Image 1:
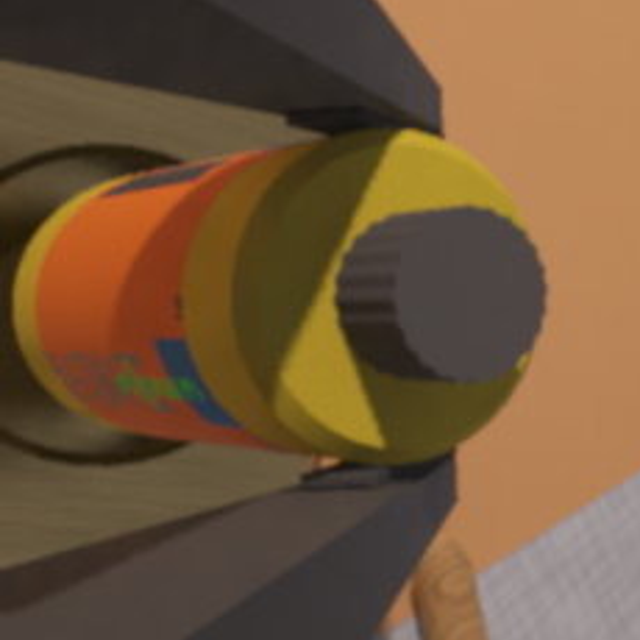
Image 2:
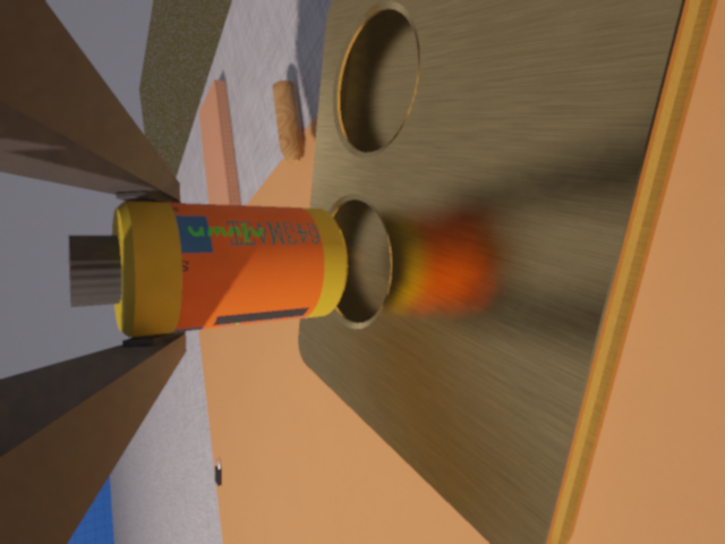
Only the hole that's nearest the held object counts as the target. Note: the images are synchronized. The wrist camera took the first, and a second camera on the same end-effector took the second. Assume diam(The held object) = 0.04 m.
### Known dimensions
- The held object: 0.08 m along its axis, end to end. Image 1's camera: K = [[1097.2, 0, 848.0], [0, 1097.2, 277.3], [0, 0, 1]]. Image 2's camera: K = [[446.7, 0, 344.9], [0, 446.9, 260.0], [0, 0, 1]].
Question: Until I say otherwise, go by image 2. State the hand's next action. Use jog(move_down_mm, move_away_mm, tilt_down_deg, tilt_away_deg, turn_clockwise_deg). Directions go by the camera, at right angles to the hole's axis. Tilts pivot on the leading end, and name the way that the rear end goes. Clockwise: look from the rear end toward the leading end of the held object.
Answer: jog(0.3, -1.5, 0, 0, 0)
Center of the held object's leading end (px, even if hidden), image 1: (163, 304)
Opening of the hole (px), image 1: (121, 304)
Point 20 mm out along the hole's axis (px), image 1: (176, 301)
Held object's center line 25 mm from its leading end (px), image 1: (240, 301)
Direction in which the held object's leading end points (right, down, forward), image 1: [-0.81, 0.03, 0.59]
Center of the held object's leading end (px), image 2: (321, 262)
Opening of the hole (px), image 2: (350, 261)
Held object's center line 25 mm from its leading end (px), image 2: (258, 264)
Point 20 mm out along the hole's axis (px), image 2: (303, 263)
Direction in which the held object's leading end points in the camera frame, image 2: [0.84, -0.03, 0.54]
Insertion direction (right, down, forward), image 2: [0.84, -0.03, 0.54]
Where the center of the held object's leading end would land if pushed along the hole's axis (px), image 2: (348, 260)
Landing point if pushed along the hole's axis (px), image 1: (131, 305)
